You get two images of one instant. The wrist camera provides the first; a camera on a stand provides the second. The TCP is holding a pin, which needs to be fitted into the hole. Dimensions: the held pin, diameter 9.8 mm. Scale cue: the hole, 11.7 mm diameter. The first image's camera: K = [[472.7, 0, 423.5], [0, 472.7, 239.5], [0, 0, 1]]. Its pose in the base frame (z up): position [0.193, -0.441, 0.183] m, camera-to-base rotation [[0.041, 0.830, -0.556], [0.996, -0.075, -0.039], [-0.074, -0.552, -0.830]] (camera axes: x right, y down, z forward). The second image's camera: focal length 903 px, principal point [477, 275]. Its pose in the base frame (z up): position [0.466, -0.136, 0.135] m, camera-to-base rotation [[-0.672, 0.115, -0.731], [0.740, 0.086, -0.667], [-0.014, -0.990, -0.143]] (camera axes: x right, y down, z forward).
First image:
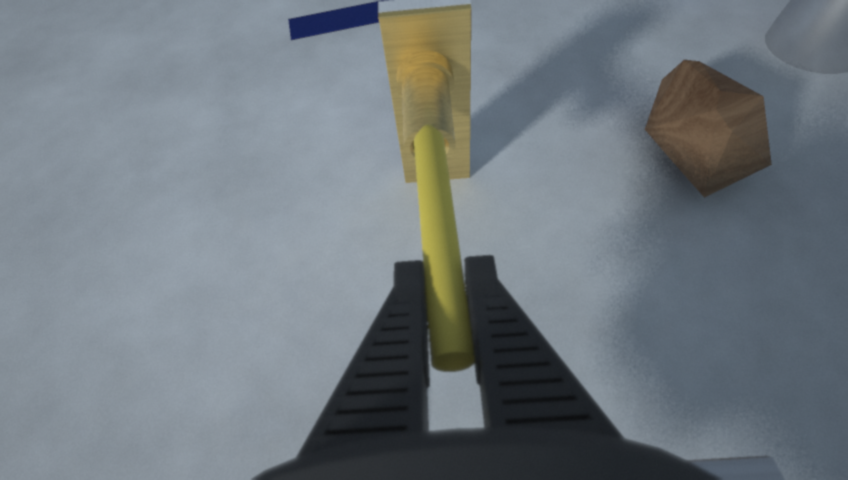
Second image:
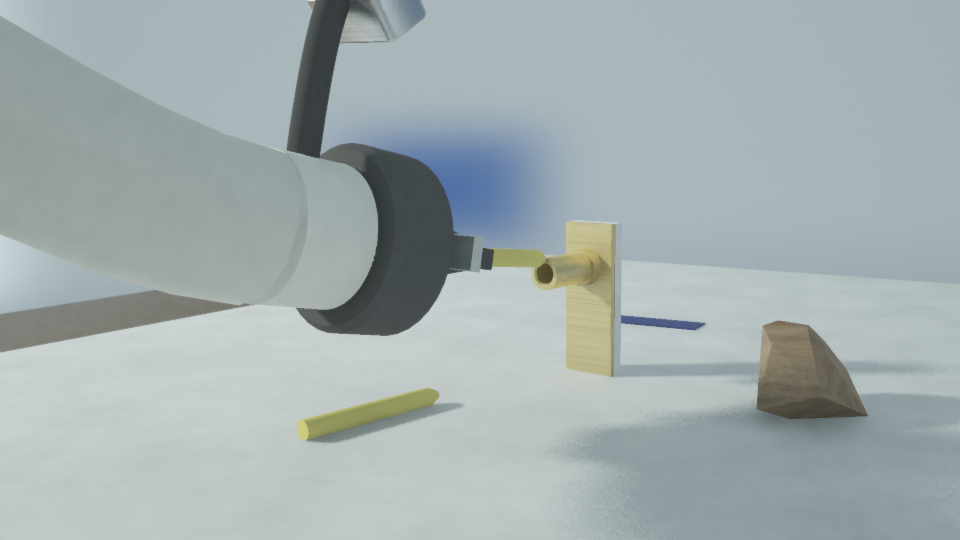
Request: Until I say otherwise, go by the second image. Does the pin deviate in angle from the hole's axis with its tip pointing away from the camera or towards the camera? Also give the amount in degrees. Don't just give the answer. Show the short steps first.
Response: If it were straight, the pin would be seen about 39° from end-on
It's seen about 36° from end-on
Its rear end leans 39 - 36 = 3° towards the camera, so its tip points away from the camera
So: away, 3°

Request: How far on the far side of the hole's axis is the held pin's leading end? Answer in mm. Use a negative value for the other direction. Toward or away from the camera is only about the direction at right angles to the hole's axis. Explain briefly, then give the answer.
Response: The second image: tip at [543, 258], hole at [543, 274]
The first image: tip at [427, 130], hole at [429, 147]
Let g be the gap along the axis, d the offset away from the second image's camera, and s the offset downward in the second image
s ≈ -8.6 mm
In the second image it looks -1.2 mm out along the axis: 0.63 g + 0.78 d + 0.01 s = -1.2
In the first image it looks -0.2 mm across the axis (right is positive): -0.97 d + 0.23 s = -0.2
Solving: g = 0.5 mm, d = -1.8 mm
So: -1.8

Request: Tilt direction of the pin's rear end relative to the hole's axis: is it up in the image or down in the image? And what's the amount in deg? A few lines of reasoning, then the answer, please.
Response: Tip at [543, 258]
30 mm back along its center line: [509, 257]
If it were straight, that would be at [507, 264]
The difference has a component of 6.0 px up in the image
At about 1.89 px/mm, that's 6.0 / 1.89 = 3.2 mm
Its rear end leans asin(3.2 / 30) = 6° that way, so its tip points down in the image
So: up, 6°

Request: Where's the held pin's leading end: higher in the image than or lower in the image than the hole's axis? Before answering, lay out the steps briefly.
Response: Tip at [543, 258], hole at [543, 274]
Gap along the axis ≈ 0.4 mm
Pushed straight in, it lands at [543, 258]
Its miss has a component of 15.5 px up in the image
Scale that way ≈ 1.81 px/mm
Offset = 15.5 / 1.81 = 8.6 mm
So: higher
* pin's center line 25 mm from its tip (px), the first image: [433, 181]
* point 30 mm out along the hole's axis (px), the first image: [434, 217]
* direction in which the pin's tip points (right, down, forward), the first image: [-0.06, -0.76, 0.65]
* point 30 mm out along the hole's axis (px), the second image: [508, 280]
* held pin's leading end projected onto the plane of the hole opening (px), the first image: [427, 129]

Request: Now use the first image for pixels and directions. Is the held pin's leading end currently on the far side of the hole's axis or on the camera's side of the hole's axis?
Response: camera's side

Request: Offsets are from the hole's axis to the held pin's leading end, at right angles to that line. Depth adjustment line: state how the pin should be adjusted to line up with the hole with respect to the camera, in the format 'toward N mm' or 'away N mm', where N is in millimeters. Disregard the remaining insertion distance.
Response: away 8.7 mm

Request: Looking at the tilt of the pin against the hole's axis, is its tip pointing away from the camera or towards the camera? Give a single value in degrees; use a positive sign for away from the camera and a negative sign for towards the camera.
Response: 7

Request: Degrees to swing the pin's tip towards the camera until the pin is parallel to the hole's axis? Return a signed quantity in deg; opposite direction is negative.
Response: 7
